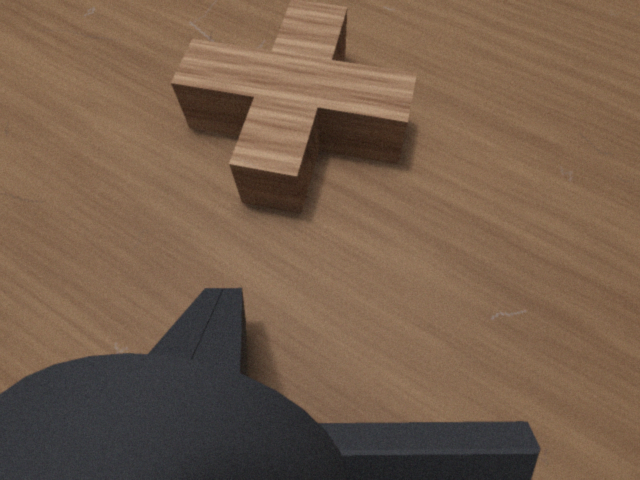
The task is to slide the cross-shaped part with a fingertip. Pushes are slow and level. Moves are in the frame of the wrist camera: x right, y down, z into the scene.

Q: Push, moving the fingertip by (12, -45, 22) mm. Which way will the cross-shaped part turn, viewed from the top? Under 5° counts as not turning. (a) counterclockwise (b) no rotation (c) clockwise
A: b

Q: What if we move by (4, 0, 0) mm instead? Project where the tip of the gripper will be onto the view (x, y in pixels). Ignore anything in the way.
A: (242, 302)

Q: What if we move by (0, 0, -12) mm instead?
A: (215, 309)

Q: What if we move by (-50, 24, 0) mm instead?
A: (32, 393)

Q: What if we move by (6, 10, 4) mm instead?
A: (252, 338)
